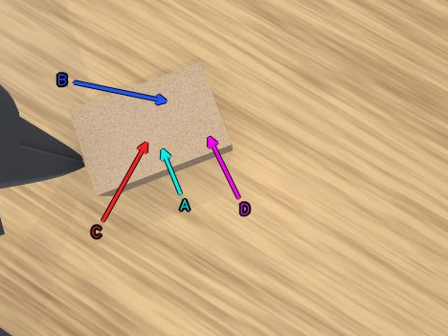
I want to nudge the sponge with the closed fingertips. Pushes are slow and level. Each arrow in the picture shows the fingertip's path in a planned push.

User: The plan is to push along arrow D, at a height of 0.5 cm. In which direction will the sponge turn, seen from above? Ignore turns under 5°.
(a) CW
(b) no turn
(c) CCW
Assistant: c
